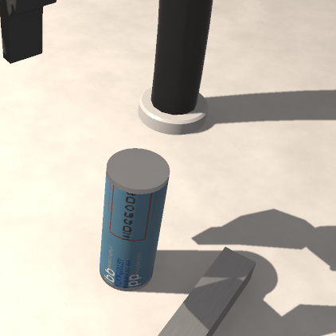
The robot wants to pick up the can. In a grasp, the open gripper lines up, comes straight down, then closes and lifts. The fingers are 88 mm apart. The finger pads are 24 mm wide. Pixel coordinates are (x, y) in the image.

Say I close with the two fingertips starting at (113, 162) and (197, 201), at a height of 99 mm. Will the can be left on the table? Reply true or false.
true
